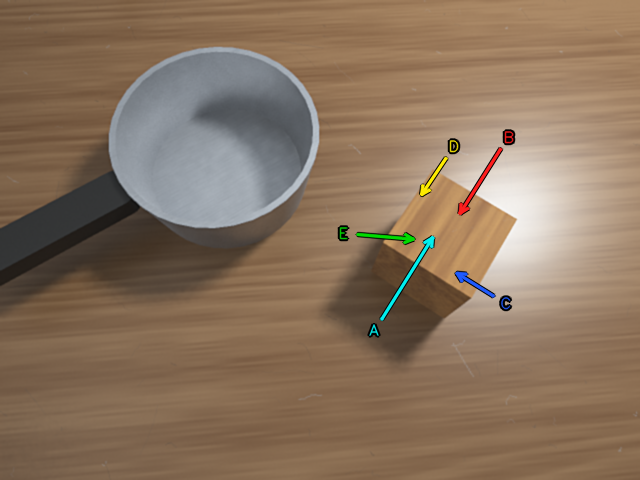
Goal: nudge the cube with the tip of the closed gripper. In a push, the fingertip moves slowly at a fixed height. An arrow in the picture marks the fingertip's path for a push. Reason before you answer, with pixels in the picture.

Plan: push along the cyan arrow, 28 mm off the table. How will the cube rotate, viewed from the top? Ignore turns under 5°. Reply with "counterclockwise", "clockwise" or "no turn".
Center of mass: (438, 247)
Path: (381, 319) to (432, 237)
Looking along the push, its line passes 6 mm left of the center of mass.
Pushing on the left turns it clockwise.
Answer: clockwise
